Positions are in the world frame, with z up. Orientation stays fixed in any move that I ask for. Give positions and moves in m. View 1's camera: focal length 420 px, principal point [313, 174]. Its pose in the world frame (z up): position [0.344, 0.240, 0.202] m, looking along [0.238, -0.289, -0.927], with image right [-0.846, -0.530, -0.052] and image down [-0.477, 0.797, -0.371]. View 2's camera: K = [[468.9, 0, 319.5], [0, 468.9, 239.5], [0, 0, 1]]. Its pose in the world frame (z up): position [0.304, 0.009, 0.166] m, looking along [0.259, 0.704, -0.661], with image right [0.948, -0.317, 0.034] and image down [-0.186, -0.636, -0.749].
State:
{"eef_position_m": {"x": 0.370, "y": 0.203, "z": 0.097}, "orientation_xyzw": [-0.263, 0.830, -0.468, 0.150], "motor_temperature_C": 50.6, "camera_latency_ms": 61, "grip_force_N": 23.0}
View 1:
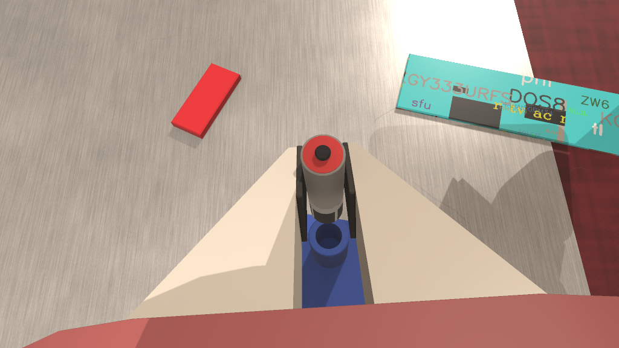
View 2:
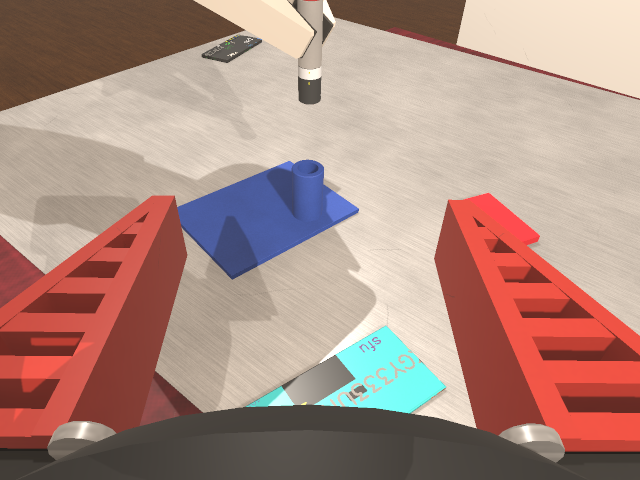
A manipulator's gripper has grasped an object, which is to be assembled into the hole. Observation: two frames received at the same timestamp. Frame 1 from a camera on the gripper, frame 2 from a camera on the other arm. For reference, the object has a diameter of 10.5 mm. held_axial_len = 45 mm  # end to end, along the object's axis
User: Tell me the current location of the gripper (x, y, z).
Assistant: {"x": 0.370, "y": 0.203, "z": 0.097}
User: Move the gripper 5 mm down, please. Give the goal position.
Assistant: {"x": 0.370, "y": 0.203, "z": 0.092}
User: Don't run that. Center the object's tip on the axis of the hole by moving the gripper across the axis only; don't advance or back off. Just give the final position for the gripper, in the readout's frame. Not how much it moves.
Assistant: {"x": 0.370, "y": 0.203, "z": 0.097}
